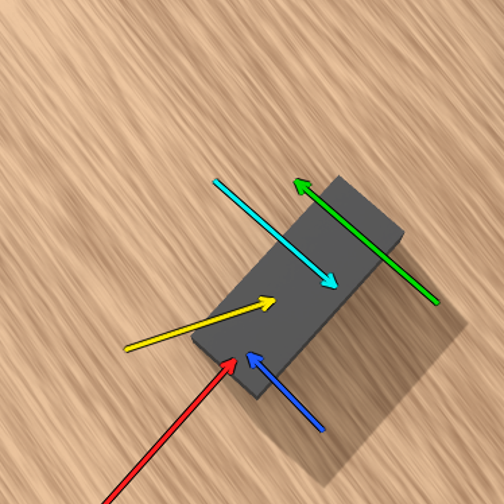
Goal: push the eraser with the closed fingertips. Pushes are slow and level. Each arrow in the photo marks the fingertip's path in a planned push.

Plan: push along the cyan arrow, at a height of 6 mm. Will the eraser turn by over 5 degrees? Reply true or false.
true
